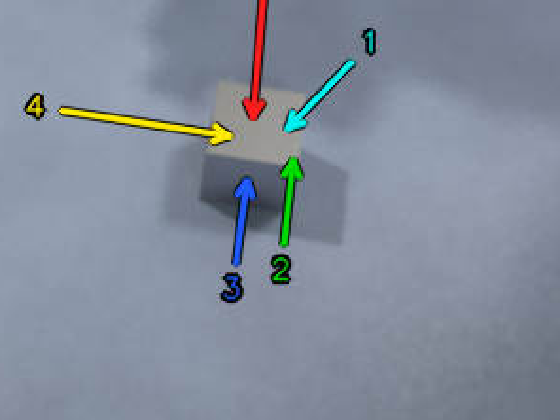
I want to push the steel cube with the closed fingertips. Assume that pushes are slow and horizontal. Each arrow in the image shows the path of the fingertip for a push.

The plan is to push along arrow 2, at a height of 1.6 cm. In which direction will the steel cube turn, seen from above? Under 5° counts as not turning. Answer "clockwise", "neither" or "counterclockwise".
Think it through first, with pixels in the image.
The push goes from (284, 243) to (293, 160).
In the image, it goes mostly up.
The center of mass is at (251, 148). Projected to the push's height, it's at (253, 138).
The push's line passes right of the center of mass.
Pushing up, right of the center of mass, turns it counterclockwise.
Answer: counterclockwise
